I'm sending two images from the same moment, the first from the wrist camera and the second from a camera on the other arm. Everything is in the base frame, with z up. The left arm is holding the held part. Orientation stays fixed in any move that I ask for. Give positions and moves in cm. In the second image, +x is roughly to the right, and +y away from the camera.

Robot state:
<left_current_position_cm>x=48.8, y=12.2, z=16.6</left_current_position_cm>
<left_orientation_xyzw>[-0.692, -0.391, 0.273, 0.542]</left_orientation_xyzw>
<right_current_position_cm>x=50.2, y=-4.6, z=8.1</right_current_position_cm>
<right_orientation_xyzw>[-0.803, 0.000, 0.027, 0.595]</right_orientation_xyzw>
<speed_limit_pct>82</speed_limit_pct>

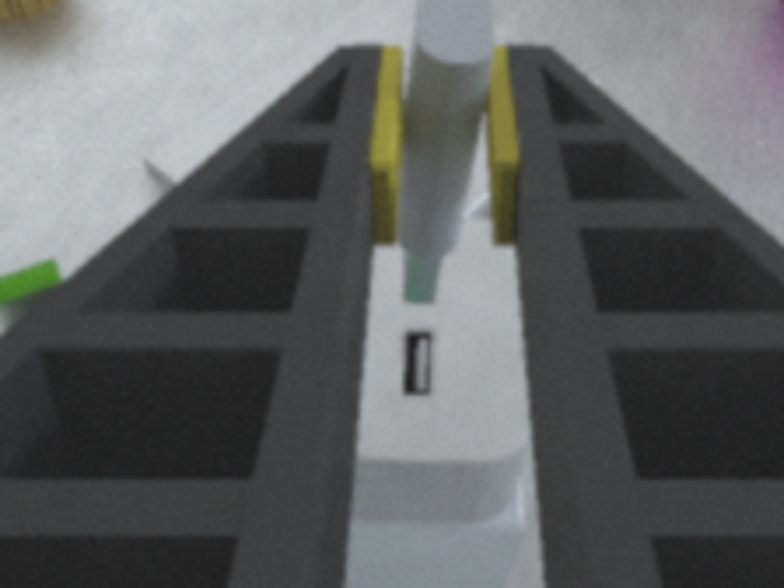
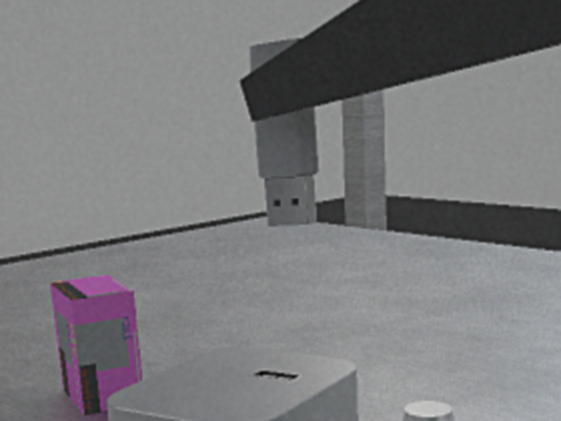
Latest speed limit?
82%
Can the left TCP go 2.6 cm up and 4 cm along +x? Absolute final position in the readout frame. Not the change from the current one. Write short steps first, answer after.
Now at x=48.8, y=12.2, z=16.6
Move by x=4.0, y=0.0, z=2.6
x: 48.8 + 4.0 = 52.8
y: 12.2 + 0.0 = 12.2
z: 16.6 + 2.6 = 19.2
So: x=52.8, y=12.2, z=19.2
